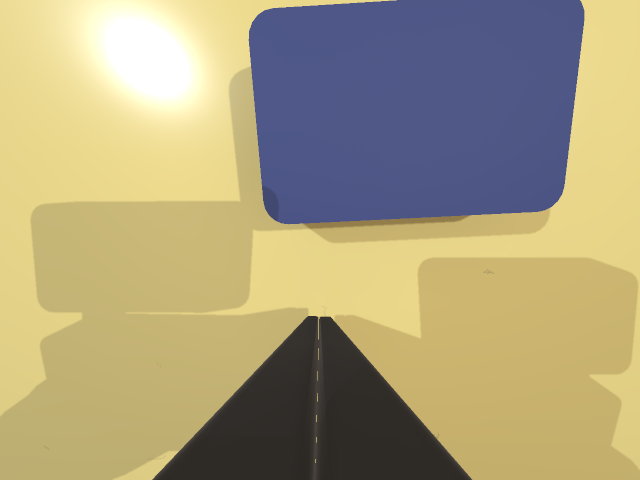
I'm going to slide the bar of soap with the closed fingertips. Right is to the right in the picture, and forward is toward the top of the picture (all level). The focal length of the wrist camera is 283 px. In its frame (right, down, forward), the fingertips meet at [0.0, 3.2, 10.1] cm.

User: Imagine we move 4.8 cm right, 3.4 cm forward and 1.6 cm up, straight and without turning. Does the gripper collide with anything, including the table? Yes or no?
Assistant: No

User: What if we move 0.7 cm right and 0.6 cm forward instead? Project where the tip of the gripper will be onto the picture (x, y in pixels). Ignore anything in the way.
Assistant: [338, 311]

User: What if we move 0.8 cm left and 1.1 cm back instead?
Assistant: [297, 355]

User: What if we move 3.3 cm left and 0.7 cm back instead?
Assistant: [228, 346]

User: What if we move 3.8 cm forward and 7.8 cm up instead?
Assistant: [302, 405]

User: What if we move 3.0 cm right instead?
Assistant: [401, 329]

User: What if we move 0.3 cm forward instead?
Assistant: [318, 321]
